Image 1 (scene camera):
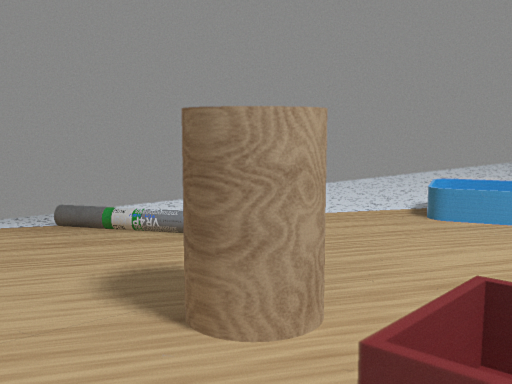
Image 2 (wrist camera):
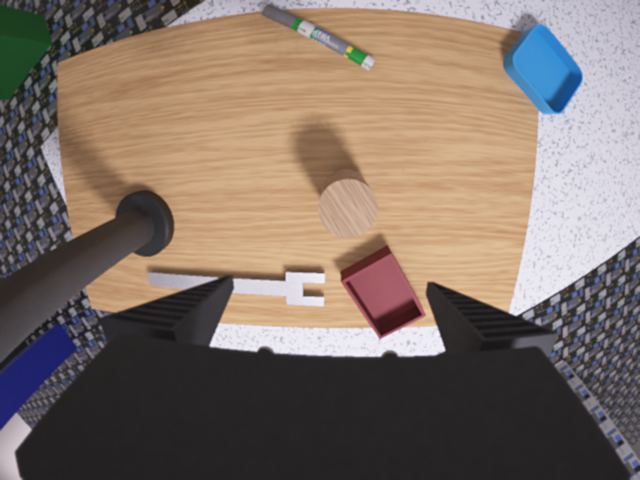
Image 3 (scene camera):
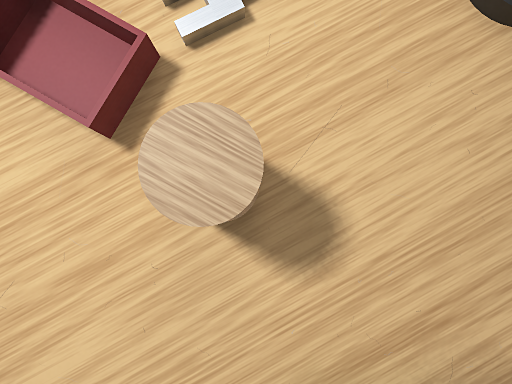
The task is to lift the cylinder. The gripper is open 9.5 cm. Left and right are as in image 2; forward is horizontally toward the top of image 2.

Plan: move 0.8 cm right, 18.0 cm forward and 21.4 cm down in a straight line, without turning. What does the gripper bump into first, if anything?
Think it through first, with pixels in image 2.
Path of the gripper's tip: [330, 286] to [340, 38]
Height above the table: 23.5 cm to 2.1 cm
Nothing is in the way.
Answer: Nothing
